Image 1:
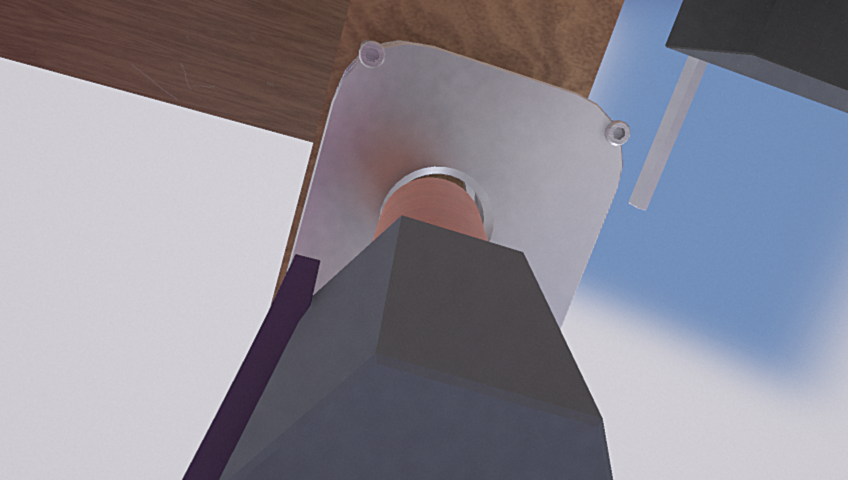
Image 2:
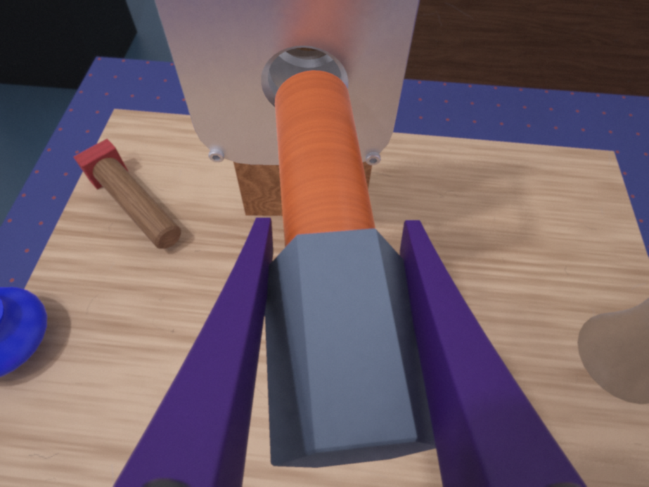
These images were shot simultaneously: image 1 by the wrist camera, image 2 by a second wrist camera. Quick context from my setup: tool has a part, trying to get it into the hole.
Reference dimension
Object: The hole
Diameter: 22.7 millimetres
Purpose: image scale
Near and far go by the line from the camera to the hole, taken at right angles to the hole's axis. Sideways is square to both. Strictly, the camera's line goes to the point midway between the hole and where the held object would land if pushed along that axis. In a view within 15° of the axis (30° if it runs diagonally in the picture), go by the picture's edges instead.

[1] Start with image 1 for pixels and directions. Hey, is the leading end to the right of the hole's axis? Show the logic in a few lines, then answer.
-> Leading end at [430, 225], hole at [436, 223]
Gap along the axis ≈ 5.1 mm
Pushed straight in, it lands at [428, 219]
Its miss has a component of 6.5 px left
Scale that way ≈ 4.37 px/mm
Offset = 6.5 / 4.37 = 1.5 mm
So: no

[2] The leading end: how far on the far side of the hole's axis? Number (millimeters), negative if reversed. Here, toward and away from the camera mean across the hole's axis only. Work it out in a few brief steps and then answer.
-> Image 1: leading end at [430, 225], hole at [436, 223]
Image 2: leading end at [311, 97], hole at [304, 84]
Let g be the gap along the axis, d the offset away from image 1's camera, and s the offset to the right in image 1
s ≈ -1.5 mm
In image 1 it looks -0.2 mm out along the axis: 0.3 g + 0.95 d + 0.02 s = -0.2
In image 2 it looks 3.5 mm out along the axis: 0.63 g - 0.58 d + 0.51 s = 3.5
Solving: g = 5.1 mm, d = -1.8 mm
So: -1.8

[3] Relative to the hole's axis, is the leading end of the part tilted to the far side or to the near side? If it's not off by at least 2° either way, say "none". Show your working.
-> If it were straight, the part would be seen about 18° from end-on
It's seen about 14° from end-on
Its rear end leans 18 - 14 = 4° to the near side, so its leading end points to the far side
So: far side

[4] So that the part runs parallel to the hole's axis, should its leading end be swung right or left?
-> left
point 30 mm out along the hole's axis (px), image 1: [455, 269]
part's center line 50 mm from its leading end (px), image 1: [429, 310]
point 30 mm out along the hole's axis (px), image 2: [301, 158]
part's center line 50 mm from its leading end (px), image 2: [330, 238]
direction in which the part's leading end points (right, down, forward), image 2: [-0.11, -0.85, 0.51]
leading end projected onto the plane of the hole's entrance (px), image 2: [312, 86]

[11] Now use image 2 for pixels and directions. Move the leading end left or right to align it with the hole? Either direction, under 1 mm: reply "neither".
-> left

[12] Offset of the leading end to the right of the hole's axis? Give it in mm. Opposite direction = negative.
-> 2.3
